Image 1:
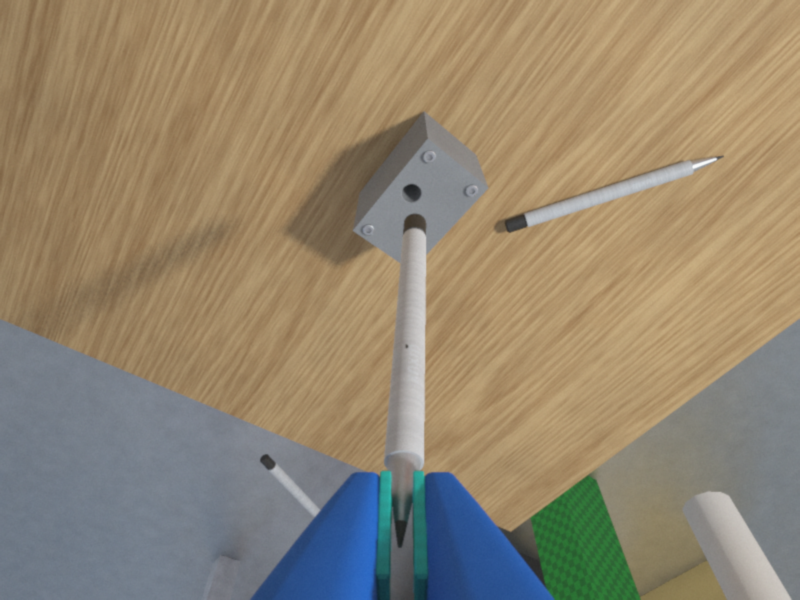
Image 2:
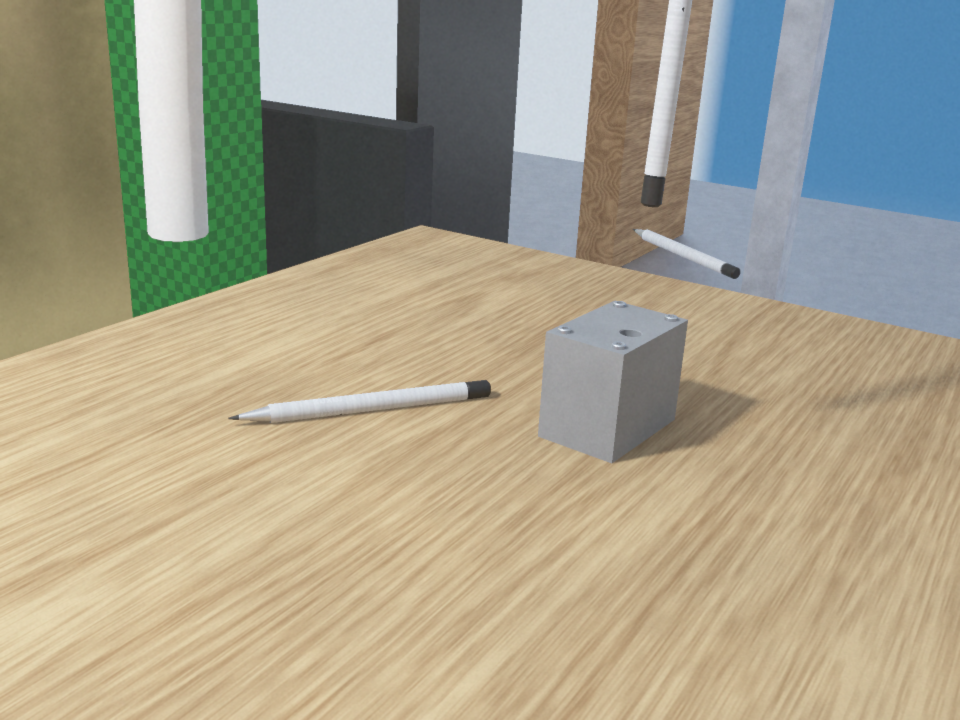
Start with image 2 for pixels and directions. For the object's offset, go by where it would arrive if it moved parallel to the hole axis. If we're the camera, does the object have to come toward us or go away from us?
away from us
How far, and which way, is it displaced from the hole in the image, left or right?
2.1 mm right
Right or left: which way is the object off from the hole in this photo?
It's off to the right.
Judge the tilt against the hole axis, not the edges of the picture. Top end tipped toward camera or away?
away
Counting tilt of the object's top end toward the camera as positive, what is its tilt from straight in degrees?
-3.5°
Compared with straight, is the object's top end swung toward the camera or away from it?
The top end is swung away from the camera.
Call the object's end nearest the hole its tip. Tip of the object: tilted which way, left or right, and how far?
1.8° to the left
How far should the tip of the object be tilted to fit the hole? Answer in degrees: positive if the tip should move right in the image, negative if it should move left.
+1.8°
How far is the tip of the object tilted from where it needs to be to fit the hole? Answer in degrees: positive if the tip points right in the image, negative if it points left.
-1.8°
